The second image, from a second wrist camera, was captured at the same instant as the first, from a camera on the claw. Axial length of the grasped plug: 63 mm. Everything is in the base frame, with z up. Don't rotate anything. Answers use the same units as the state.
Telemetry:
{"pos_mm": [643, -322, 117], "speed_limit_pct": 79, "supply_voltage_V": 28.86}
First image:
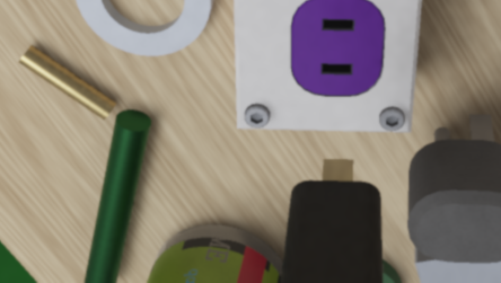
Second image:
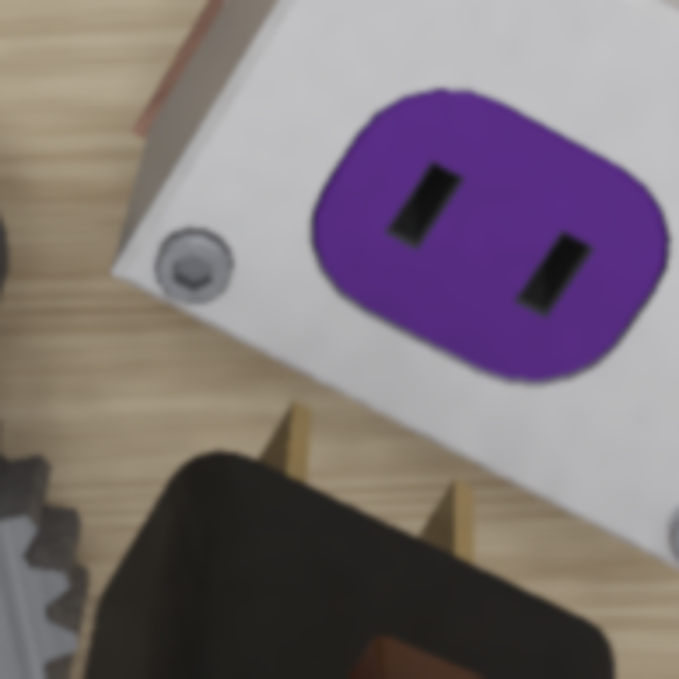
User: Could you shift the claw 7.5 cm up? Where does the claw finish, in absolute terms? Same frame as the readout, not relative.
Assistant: [643, -322, 192]
